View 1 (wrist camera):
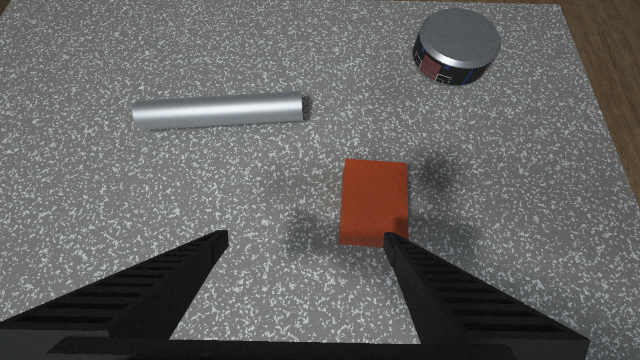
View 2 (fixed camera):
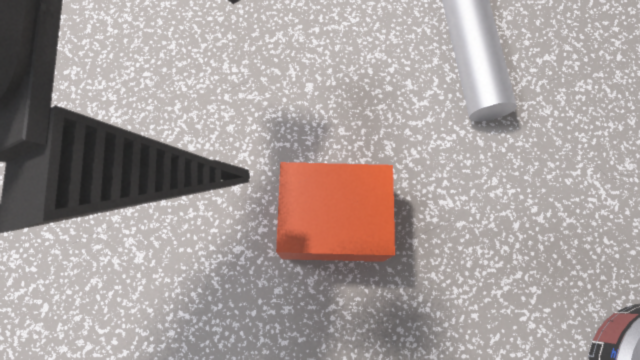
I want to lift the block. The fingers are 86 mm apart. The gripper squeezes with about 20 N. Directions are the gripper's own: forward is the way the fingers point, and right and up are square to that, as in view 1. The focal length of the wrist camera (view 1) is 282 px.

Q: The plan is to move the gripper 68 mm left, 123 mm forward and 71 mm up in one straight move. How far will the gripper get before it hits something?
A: All the way

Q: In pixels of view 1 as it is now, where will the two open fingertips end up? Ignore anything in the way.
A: [194, 109] and [287, 110]

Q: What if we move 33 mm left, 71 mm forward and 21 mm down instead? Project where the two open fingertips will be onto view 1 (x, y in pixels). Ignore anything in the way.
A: [219, 224] and [324, 225]

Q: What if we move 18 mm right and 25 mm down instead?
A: [262, 278] and [412, 280]

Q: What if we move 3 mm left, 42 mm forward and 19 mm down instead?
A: [245, 238] and [365, 239]
